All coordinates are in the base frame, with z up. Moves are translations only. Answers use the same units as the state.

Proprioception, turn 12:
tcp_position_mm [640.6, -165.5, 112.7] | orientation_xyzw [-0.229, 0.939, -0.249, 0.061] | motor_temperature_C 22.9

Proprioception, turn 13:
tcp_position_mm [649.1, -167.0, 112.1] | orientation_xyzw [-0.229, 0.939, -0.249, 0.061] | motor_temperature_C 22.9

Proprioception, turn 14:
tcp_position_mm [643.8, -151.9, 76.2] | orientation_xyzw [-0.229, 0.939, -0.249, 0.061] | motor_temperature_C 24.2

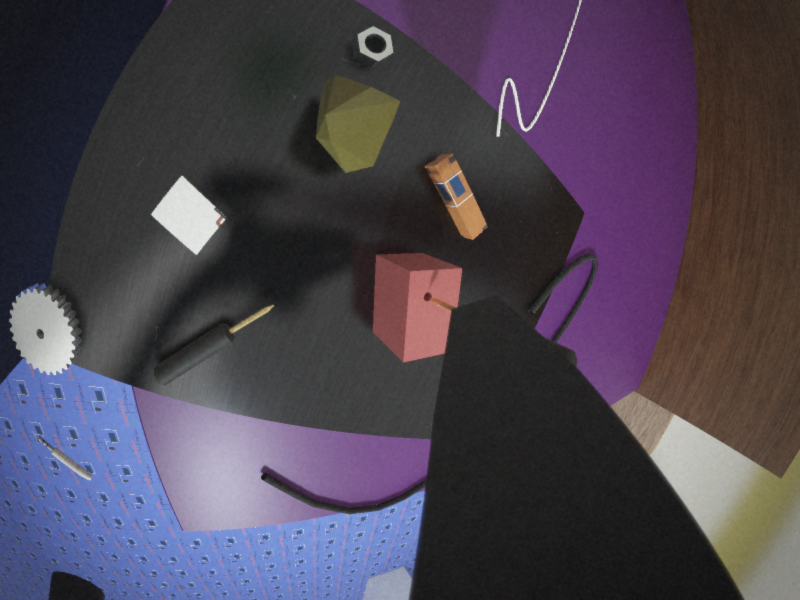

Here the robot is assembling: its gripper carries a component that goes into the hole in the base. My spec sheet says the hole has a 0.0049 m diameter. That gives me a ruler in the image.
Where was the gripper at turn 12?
[640.6, -165.5, 112.7]
